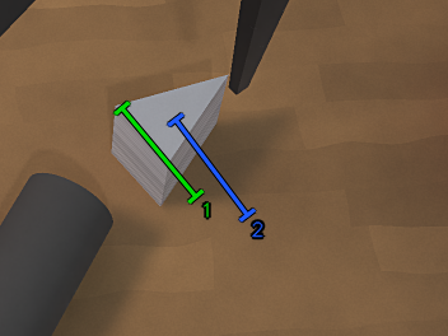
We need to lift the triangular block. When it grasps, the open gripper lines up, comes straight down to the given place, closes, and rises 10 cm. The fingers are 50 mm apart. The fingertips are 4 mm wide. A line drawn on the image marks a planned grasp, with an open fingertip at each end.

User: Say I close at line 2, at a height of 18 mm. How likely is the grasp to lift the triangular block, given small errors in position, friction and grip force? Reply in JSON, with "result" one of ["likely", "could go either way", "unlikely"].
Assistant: {"result": "unlikely"}
